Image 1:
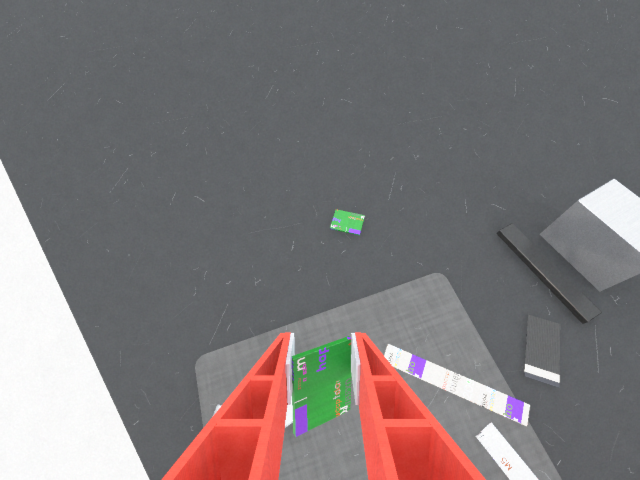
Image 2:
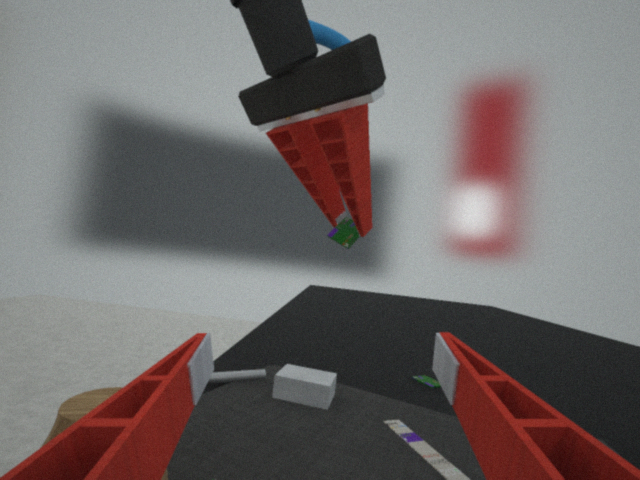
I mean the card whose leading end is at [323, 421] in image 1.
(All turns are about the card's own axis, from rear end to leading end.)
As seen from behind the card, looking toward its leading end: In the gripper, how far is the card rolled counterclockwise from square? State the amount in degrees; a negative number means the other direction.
+31.2
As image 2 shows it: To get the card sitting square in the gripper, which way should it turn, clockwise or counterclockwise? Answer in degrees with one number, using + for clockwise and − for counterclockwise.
-31.2
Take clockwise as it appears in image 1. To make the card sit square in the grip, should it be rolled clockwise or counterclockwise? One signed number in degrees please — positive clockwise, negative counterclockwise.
+31.2
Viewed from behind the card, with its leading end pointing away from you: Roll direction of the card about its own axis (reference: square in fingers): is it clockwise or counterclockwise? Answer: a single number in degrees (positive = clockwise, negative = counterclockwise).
-31.2
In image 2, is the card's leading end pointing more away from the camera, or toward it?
Toward
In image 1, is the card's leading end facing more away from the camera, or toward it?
Away
